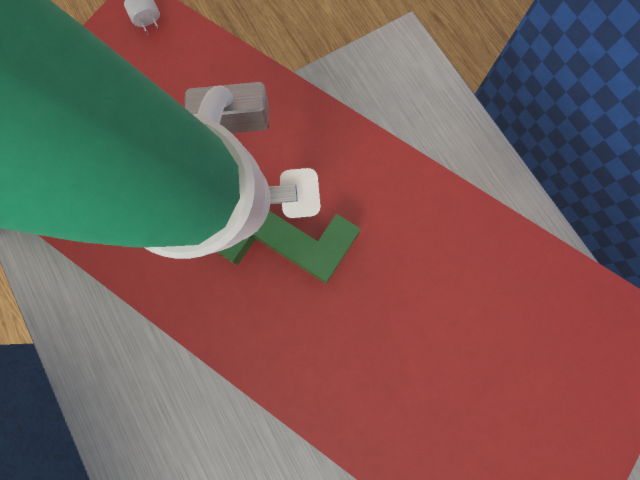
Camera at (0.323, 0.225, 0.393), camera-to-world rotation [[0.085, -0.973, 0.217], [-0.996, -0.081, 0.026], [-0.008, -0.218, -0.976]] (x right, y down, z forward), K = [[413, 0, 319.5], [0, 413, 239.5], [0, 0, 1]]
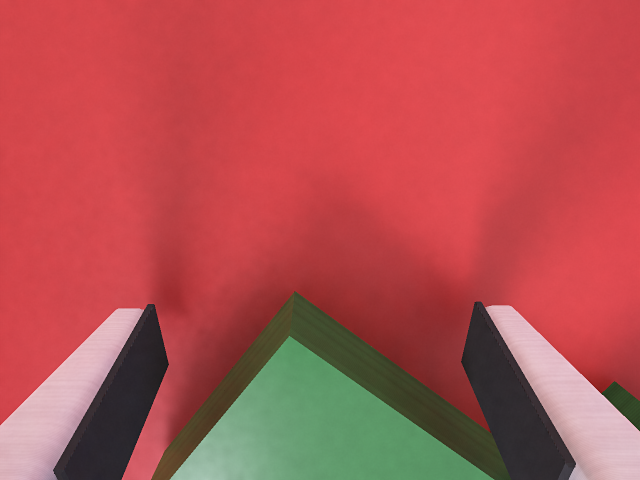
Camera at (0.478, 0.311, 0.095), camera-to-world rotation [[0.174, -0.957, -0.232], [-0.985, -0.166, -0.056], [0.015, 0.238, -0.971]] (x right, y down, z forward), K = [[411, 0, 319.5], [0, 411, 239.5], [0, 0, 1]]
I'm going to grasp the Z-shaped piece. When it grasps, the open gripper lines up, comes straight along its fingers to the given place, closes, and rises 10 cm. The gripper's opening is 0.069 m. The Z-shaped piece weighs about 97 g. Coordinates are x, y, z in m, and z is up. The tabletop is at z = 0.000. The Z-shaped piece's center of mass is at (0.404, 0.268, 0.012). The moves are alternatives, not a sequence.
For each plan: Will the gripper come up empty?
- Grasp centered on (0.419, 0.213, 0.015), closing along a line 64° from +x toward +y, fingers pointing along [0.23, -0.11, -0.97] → No
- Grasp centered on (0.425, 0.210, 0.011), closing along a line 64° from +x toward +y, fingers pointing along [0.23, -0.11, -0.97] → No
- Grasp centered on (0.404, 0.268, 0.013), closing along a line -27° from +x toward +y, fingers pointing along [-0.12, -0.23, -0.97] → No
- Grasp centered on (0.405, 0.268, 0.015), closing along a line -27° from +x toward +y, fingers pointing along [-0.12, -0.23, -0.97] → No
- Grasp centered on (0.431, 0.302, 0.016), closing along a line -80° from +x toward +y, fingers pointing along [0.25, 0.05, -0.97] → Yes
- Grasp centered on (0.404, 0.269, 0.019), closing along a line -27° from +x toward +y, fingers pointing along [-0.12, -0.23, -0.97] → No
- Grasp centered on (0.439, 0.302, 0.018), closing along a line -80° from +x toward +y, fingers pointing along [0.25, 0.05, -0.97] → Yes
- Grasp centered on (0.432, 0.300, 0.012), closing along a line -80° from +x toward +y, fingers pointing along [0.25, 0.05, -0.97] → Yes
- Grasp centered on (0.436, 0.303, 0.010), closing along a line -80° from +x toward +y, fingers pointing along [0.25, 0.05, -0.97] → Yes
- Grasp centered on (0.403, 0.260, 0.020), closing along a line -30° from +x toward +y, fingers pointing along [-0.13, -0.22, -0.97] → No
